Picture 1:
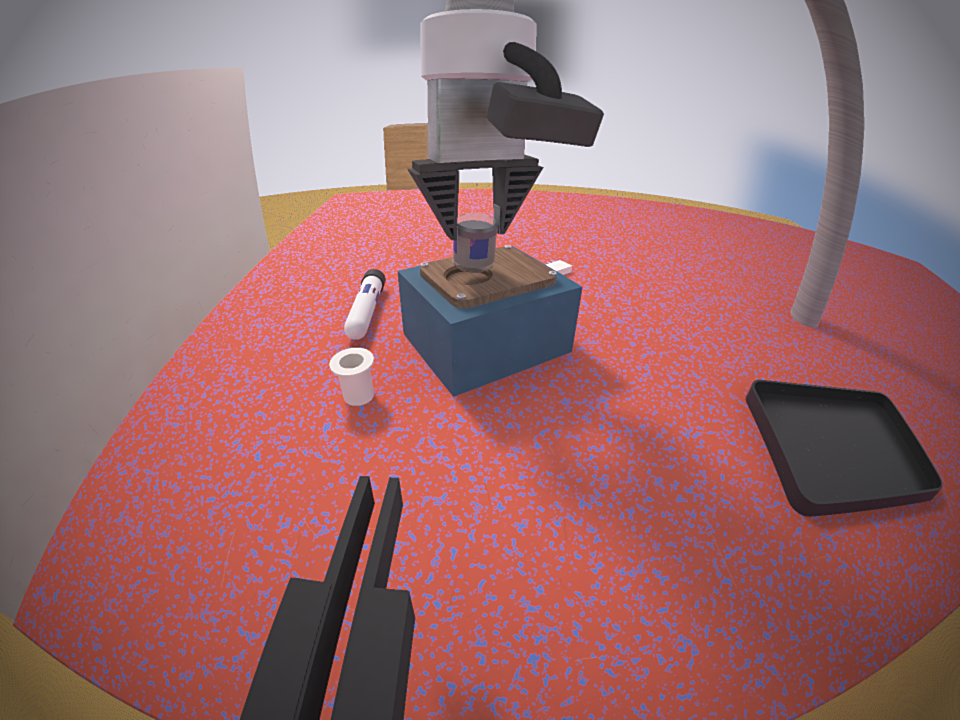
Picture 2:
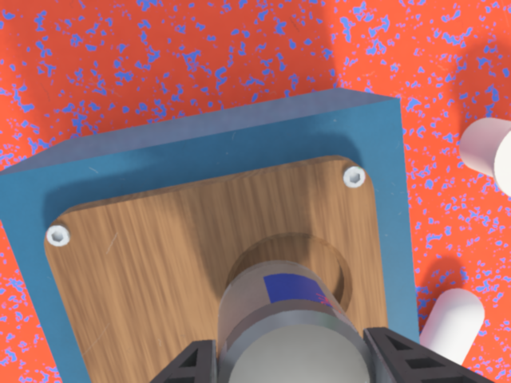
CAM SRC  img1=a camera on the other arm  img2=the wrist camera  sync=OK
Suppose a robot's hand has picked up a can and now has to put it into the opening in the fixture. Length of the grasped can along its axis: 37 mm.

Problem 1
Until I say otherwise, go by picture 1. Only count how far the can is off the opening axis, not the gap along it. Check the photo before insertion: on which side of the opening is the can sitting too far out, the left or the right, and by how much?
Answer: The right, 4.1 mm

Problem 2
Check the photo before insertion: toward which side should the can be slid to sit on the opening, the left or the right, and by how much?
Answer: The left, 4.1 mm

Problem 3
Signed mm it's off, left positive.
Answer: -4.1 mm

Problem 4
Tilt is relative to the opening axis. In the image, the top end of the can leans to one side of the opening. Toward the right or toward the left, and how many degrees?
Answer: Toward the right, 3°

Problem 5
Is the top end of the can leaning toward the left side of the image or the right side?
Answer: Right side

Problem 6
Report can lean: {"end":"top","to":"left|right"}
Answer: {"end":"top","to":"right"}

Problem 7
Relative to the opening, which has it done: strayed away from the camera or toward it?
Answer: away

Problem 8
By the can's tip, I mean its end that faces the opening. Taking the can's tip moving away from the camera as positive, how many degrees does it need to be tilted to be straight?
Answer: -8°

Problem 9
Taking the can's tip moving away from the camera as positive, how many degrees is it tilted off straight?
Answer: 8°
